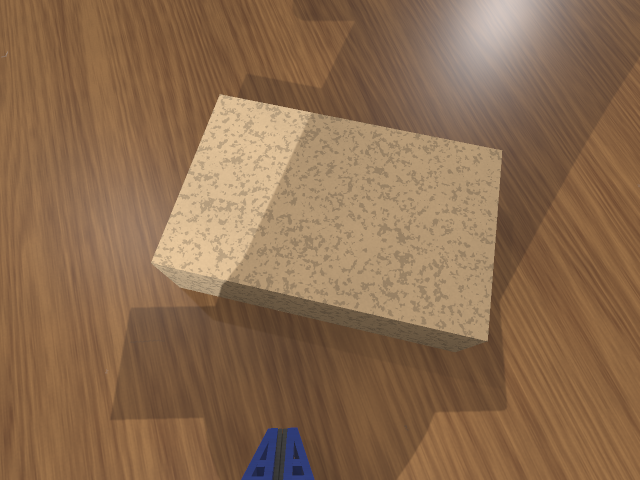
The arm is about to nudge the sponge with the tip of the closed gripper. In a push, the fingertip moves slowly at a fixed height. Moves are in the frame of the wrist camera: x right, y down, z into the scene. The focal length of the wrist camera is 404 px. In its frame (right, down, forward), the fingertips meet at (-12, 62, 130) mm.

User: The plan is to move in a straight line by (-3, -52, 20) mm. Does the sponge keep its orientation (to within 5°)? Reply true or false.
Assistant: false

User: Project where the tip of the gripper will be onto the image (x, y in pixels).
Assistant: (280, 268)
